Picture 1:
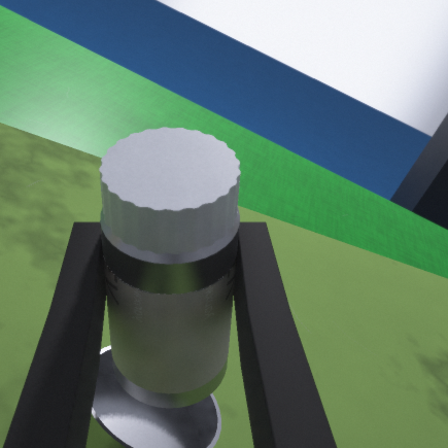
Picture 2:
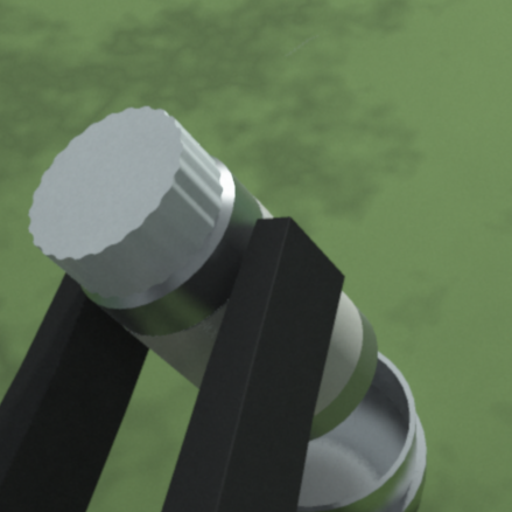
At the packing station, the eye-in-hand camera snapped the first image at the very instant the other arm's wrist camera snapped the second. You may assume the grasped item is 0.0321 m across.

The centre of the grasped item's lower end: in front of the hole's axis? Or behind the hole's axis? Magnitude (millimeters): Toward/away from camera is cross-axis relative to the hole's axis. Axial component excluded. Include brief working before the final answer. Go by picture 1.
Picture 1: leading end at (170, 362), hole at (153, 397)
Picture 2: leading end at (311, 376), hole at (312, 418)
Let g be the gap along the axis, d the offset away from picture 1's camera, and s the offset to the right in picture 1
s ≈ -0.8 mm
In picture 1 it looks 10.5 mm out along the axis: 0.75 g + 0.66 d = 10.5
In picture 2 it looks 1.0 mm across the axis (right is positive): 0.73 d + 0.69 s = 1.0
Solving: g = 12.1 mm, d = 2.1 mm
Answer: behind, 2.1 mm
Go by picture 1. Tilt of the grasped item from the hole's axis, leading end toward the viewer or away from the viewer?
away
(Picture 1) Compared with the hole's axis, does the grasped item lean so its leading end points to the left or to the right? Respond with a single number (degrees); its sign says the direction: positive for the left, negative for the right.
-17
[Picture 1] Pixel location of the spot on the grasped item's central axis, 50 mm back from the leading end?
(170, 229)
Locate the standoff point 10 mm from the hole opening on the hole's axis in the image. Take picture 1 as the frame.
(167, 373)
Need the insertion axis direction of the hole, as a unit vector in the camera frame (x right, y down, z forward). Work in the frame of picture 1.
[-0.39, 0.81, 0.44]
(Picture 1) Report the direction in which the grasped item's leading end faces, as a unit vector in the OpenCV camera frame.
[0.00, 0.78, 0.63]
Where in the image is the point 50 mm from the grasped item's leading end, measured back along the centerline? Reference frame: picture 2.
(169, 242)
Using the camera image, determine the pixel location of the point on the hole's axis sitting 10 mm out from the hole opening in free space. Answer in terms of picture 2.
(308, 391)
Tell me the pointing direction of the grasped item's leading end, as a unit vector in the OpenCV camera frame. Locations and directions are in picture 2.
[0.44, 0.56, 0.71]
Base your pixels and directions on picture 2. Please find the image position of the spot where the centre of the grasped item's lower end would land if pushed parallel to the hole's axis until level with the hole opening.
(315, 409)
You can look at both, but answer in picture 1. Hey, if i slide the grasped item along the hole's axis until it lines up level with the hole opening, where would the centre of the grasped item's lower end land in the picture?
(153, 391)
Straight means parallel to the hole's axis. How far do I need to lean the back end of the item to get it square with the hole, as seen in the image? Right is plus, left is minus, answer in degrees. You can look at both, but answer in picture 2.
25°
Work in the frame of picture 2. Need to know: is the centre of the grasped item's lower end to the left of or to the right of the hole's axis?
right
